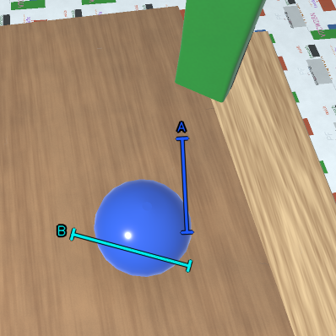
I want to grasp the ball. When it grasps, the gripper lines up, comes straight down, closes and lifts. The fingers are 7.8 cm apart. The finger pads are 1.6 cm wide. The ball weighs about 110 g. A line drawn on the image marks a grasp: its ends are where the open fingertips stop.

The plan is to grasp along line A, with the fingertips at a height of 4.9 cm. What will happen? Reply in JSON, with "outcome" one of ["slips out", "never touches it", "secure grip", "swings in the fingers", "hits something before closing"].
{"outcome": "hits something before closing"}
